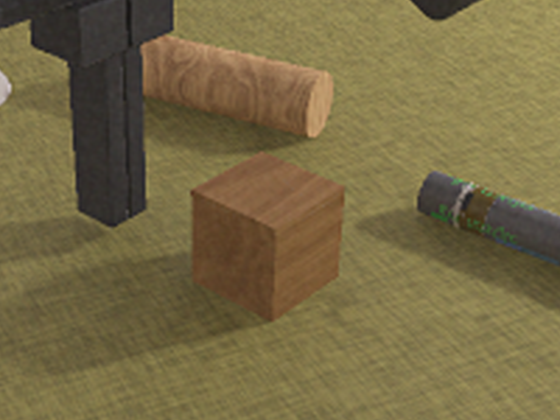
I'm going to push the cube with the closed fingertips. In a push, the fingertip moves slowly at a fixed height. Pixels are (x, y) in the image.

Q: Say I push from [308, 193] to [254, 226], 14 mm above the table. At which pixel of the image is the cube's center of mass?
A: [266, 234]

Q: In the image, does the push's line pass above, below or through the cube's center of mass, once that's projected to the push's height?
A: Above it

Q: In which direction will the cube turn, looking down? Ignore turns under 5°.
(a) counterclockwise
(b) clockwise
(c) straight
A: a
